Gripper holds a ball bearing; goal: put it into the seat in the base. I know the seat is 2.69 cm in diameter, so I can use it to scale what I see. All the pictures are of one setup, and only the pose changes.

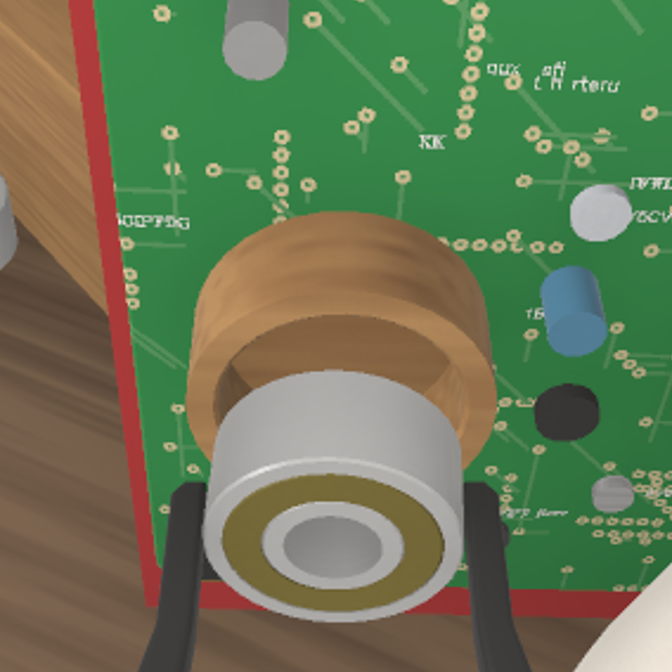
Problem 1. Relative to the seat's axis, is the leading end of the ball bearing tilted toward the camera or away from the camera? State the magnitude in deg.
0°
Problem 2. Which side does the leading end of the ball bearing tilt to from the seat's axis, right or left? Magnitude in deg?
right, 2°
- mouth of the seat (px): x=341, y=412
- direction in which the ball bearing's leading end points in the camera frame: [0.04, -0.76, 0.65]
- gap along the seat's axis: 5.3 mm

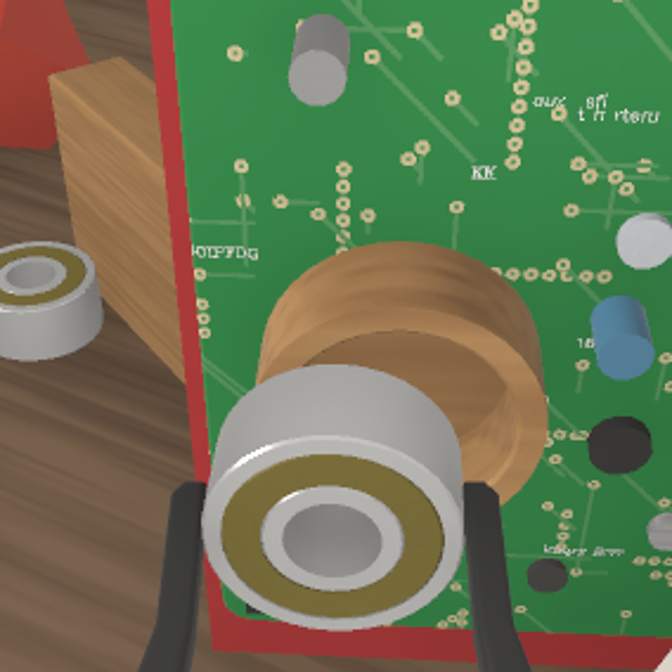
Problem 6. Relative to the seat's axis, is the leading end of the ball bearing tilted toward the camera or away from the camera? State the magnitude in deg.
away, 2°
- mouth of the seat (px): x=398, y=430
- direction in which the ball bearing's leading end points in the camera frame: [0.05, -0.65, 0.76]
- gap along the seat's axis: 9.0 mm

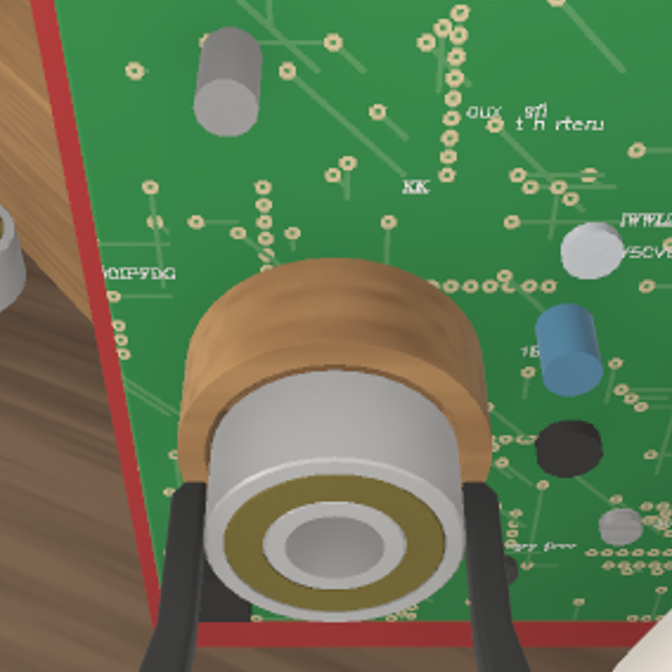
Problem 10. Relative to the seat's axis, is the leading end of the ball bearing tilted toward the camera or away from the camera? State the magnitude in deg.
0°
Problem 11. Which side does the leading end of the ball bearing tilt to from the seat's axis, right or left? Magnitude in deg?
0°
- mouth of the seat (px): x=334, y=459
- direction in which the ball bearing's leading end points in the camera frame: [0.00, -0.76, 0.65]
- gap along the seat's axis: 0.2 mm

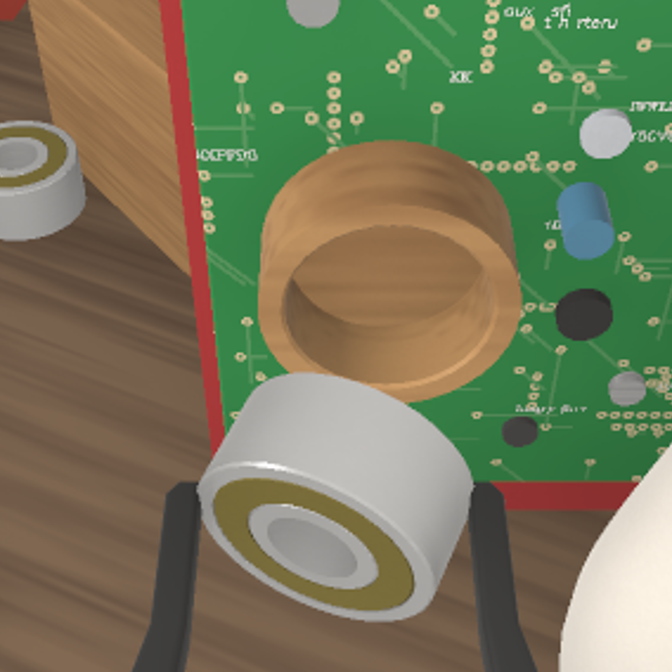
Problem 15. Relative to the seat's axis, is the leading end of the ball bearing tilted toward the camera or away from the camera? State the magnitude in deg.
toward, 6°
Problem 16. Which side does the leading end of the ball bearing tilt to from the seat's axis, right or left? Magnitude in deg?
right, 23°
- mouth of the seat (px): x=389, y=312
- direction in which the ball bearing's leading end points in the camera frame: [0.39, -0.77, 0.50]
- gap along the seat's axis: 32.0 mm

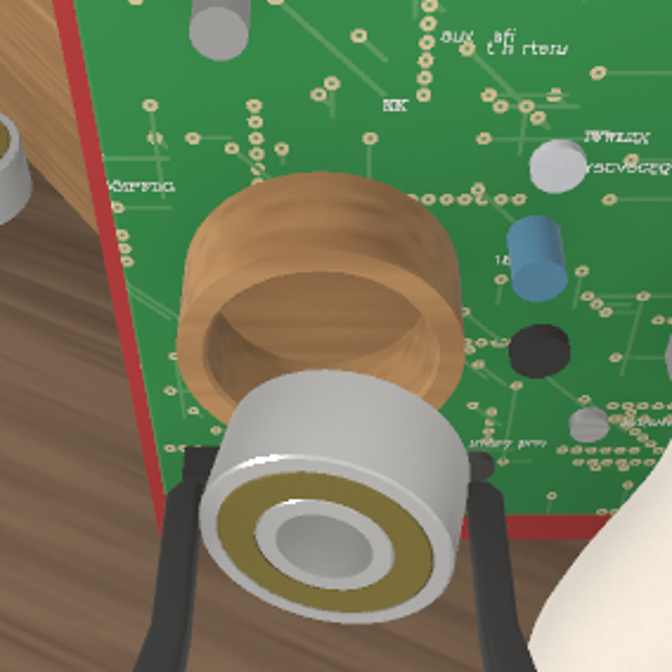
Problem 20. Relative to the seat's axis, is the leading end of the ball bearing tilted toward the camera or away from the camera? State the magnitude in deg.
away, 4°
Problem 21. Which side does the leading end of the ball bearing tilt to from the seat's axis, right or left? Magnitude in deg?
right, 11°
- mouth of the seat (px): x=321, y=359
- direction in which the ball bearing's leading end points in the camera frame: [0.20, -0.74, 0.64]
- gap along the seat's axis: 17.2 mm

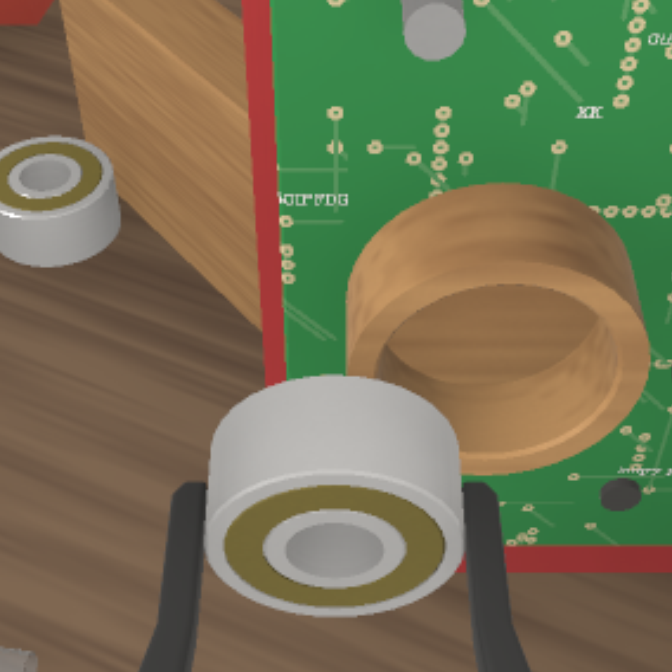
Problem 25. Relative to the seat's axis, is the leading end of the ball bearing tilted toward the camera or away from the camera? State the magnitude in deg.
toward, 3°
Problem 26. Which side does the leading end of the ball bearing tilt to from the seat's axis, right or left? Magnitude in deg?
0°
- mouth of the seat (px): x=497, y=378
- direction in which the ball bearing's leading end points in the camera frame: [0.00, -0.81, 0.59]
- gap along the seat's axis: 11.2 mm
